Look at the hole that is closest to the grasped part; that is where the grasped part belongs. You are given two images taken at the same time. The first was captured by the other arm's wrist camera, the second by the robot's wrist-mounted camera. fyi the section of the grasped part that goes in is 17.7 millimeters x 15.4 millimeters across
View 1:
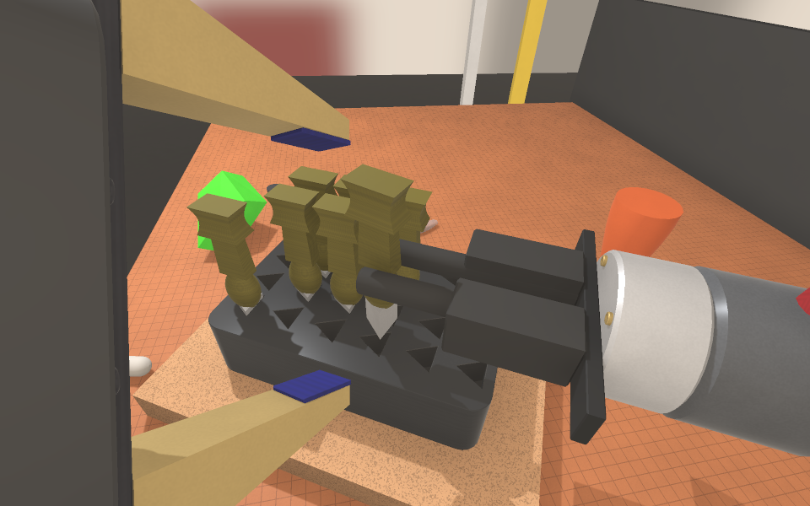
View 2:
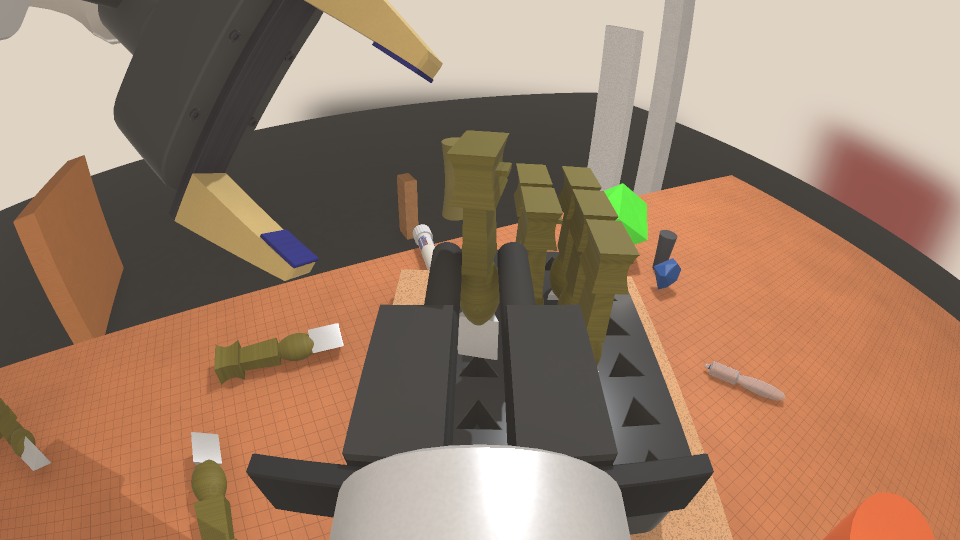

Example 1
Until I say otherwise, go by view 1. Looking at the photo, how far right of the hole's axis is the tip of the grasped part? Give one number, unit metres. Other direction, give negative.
+0.0029
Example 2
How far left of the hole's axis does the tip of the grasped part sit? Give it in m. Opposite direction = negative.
-0.0029
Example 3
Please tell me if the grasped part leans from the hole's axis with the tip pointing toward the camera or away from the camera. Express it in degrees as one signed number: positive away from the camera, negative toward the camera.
+2
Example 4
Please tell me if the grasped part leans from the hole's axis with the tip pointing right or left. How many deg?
right, 1°
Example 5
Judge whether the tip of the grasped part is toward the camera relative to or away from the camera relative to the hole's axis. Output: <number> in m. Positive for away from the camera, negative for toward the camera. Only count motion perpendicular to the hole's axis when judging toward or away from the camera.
-0.0012
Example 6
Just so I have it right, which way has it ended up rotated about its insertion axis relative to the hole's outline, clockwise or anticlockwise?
Clockwise
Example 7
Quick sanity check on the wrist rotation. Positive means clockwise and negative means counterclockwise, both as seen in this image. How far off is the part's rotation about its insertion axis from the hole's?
12°
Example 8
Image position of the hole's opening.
(376, 341)
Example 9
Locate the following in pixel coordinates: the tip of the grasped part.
(381, 325)
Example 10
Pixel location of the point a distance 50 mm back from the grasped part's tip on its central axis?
(379, 260)
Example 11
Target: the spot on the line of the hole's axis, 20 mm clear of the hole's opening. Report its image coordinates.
(376, 319)
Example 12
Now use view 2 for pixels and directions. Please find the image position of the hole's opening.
(478, 367)
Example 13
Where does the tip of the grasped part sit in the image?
(479, 349)
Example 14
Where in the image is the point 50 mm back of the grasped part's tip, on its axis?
(479, 255)
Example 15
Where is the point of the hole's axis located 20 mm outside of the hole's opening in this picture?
(480, 337)
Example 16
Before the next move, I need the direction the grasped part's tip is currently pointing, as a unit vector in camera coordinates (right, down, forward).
[0.00, 0.82, 0.57]
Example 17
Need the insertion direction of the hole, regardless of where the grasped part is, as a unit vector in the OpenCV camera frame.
[-0.04, 0.82, 0.57]
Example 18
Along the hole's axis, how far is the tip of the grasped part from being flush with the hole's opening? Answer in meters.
0.0157 m
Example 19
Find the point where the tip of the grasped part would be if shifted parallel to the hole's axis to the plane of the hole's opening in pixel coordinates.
(478, 372)
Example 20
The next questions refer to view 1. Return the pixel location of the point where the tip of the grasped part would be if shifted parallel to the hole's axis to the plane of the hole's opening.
(381, 343)
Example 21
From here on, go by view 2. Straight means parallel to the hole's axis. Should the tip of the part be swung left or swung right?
It should be swung left.
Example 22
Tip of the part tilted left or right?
Right
